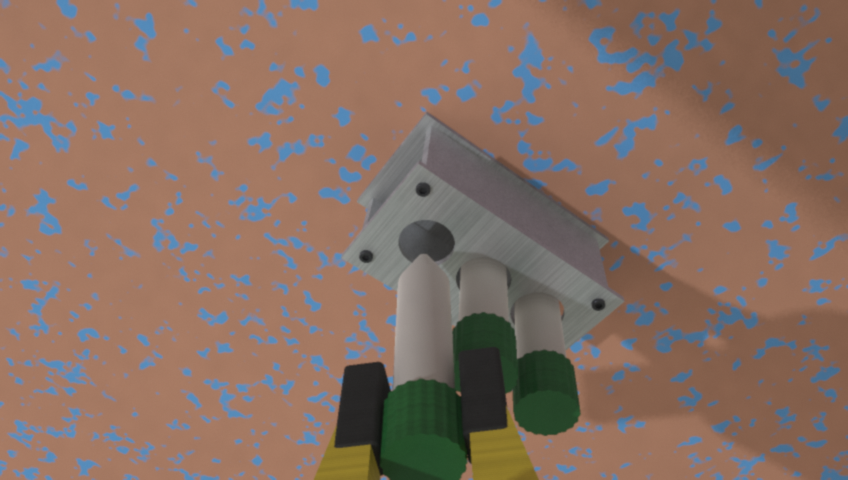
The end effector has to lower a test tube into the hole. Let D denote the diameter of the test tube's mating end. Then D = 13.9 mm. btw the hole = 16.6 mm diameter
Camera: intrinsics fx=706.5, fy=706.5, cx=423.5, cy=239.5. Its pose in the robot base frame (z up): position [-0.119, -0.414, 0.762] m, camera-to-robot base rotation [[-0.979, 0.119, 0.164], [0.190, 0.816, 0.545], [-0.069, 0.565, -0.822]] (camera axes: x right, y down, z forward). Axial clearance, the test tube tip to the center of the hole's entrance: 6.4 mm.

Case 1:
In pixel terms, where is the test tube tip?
(423, 258)
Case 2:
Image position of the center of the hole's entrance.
(426, 243)
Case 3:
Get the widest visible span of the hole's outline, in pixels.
57
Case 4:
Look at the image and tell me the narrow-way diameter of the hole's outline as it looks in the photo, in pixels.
46
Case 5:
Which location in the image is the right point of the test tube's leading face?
(429, 259)
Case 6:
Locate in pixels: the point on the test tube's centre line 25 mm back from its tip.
(423, 314)
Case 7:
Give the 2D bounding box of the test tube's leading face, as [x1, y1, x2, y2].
[417, 253, 429, 263]
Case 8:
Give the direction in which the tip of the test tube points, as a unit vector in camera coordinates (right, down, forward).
[0.00, -0.54, 0.84]
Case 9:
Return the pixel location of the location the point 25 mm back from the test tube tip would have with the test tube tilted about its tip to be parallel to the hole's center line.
(417, 316)
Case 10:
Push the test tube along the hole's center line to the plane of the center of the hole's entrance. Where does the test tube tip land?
(425, 246)
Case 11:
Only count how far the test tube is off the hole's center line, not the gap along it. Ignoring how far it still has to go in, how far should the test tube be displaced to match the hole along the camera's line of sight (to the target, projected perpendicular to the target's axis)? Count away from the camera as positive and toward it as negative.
-0.9 mm
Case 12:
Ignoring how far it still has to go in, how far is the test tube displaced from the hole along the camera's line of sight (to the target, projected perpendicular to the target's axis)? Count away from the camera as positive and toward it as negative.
+0.9 mm
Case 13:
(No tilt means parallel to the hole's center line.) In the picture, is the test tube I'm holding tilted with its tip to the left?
Yes
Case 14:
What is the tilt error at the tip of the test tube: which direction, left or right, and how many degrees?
Left, 3.8°
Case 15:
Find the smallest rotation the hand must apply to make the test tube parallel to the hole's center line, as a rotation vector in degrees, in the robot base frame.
[-1, 4, 0]
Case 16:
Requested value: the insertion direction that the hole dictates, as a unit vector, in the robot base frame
[0.00, 0.00, -1.00]
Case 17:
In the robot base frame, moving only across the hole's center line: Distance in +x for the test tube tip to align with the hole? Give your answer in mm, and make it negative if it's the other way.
-0.5
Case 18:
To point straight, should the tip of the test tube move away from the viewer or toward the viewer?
toward
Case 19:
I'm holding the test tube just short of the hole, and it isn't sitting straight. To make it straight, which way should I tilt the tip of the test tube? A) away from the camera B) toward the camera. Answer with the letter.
B
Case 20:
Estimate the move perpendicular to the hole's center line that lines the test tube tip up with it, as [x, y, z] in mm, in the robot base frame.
[-0.5, -0.7, 0.0]
